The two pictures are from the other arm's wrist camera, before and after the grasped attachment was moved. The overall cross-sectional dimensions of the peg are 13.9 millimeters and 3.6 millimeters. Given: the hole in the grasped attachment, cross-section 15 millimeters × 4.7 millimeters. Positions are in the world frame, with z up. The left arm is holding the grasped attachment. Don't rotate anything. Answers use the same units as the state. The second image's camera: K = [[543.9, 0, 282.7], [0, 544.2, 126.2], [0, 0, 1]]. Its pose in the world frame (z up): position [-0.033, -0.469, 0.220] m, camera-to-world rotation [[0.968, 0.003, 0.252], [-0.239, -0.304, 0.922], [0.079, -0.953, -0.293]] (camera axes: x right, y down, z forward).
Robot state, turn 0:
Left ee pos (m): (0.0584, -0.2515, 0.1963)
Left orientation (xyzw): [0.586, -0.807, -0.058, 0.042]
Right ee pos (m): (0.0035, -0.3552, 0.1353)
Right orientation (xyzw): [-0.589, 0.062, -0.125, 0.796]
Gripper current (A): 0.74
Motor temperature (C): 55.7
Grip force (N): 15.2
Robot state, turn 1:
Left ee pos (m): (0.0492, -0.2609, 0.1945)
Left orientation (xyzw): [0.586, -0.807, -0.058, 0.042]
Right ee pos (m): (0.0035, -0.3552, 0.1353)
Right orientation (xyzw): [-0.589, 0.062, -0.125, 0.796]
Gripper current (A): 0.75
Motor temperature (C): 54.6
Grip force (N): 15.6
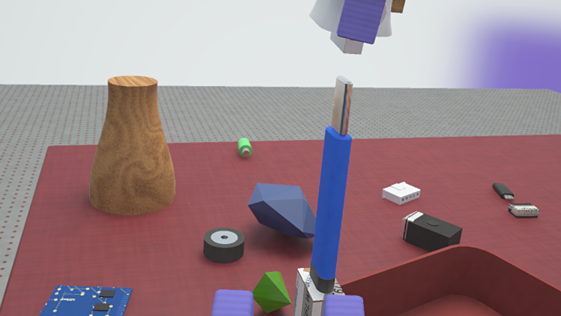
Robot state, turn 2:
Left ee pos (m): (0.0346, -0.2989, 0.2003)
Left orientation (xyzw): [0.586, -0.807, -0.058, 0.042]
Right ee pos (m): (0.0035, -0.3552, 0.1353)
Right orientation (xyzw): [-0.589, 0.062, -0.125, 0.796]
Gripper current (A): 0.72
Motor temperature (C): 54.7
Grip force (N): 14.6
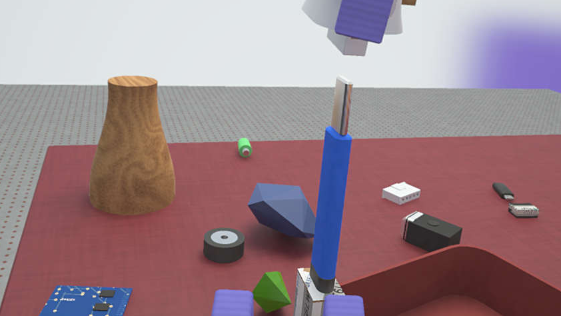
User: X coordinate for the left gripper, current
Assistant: 0.0346
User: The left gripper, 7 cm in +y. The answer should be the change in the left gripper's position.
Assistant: (0.0000, 0.0700, 0.0000)
